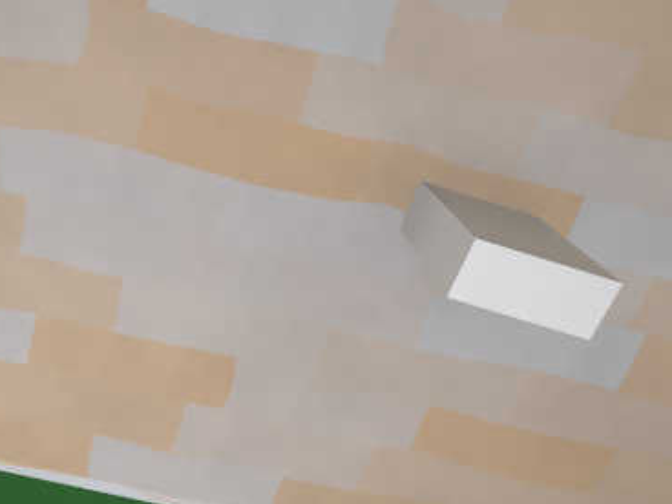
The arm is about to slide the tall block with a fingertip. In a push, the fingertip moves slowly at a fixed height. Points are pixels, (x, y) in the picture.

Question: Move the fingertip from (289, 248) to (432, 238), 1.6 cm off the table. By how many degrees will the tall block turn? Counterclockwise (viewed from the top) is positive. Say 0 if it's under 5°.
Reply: 0

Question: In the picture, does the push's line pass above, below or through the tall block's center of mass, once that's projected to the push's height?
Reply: Through it

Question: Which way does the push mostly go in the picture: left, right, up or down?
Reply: right
